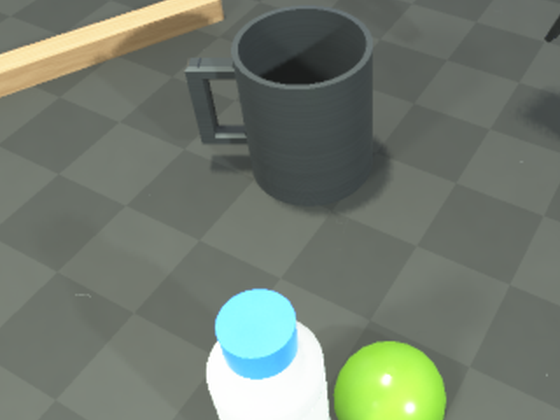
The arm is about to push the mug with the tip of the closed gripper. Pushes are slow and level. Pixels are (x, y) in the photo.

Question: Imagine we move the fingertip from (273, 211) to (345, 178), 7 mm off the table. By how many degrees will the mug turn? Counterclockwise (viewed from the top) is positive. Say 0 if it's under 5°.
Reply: 30
